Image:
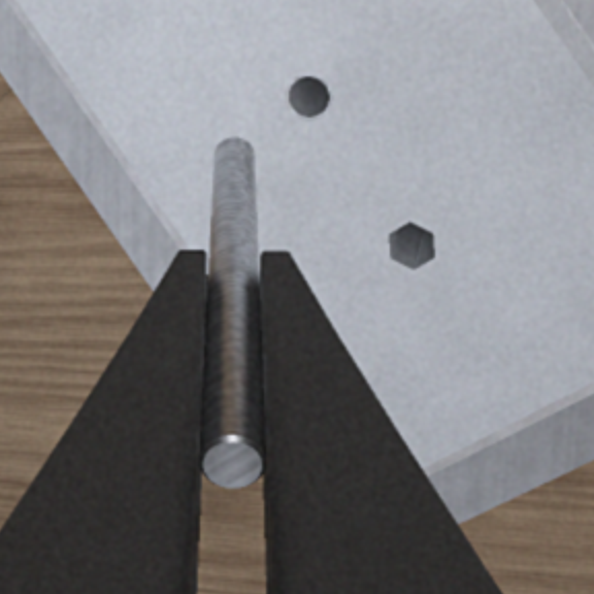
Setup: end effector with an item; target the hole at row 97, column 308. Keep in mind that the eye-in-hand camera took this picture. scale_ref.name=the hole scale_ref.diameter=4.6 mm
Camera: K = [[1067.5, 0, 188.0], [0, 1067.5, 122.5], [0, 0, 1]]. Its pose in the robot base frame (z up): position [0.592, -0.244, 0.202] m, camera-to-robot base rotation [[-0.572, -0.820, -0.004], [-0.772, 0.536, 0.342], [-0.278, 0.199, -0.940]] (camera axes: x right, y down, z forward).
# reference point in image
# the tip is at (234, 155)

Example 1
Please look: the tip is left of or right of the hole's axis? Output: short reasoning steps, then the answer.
Tip at (234, 155), hole at (308, 97)
Gap along the axis ≈ 8.9 mm
Pushed straight in, it lands at (253, 137)
Its miss has a component of 54.4 px left
Scale that way ≈ 8.81 px/mm
Offset = 54.4 / 8.81 = 6.2 mm
So: Left

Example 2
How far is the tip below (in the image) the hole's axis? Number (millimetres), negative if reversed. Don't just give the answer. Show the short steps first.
Tip at (234, 155), hole at (308, 97)
Gap along the axis ≈ 8.9 mm
Pushed straight in, it lands at (253, 137)
Its miss has a component of 42.7 px down in the image
Scale that way ≈ 8.75 px/mm
Offset = 42.7 / 8.75 = 4.9 mm
So: 4.9

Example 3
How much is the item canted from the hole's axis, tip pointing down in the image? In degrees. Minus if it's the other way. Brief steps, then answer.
Tip at (234, 155)
30 mm back along its center line: (233, 315)
If it were straight, that would be at (144, 241)
The difference has a component of 71.3 px down in the image
At about 11.97 px/mm, that's 71.3 / 11.97 = 6.0 mm
Its rear end leans asin(6.0 / 30) = 12° that way, so its tip points up in the image
So: -12

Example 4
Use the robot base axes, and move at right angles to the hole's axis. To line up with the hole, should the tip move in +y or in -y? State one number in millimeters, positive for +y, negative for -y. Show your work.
Move right ≈ 6.2 mm, along [-0.60, -0.80, 0.00]
Move down in the image ≈ -4.9 mm, along [-0.80, 0.60, 0.00]
y: 6.2 × -0.8 + -4.9 × 0.6 = -7.9 mm
So: -7.9

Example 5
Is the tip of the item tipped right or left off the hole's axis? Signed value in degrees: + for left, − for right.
13

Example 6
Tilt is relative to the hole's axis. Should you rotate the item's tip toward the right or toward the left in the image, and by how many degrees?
Toward the right, 13°

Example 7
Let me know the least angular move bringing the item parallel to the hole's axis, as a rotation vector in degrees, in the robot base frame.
[-4, 17, 0]

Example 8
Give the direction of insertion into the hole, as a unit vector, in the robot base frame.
[0.00, 0.00, -1.00]

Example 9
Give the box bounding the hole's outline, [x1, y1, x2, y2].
[287, 76, 329, 117]

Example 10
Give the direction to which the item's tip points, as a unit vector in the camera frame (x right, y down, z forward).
[0.04, -0.40, 0.92]

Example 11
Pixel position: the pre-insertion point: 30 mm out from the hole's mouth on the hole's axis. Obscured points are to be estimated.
(246, 160)
